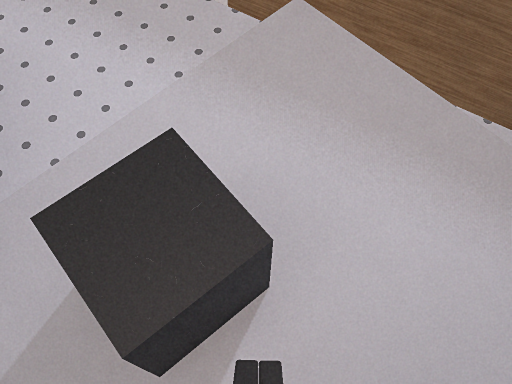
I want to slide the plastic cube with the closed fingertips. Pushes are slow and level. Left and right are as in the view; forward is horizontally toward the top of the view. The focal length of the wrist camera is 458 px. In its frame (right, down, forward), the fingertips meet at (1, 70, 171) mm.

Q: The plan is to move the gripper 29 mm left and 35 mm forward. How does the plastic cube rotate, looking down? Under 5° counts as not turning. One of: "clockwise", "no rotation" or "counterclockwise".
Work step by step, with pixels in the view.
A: The push goes from (258, 378) to (187, 285).
In the view, it goes mostly up.
The center of mass is at (165, 257).
The push's line passes through the center of mass.
Pushing up, through the center of mass, slides it with almost no turn.
Answer: no rotation

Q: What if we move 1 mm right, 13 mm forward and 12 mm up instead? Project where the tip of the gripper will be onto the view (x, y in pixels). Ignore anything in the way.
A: (261, 338)

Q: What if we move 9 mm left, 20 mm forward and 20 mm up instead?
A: (233, 311)

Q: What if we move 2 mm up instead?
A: (258, 377)

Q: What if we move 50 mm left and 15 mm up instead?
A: (112, 374)
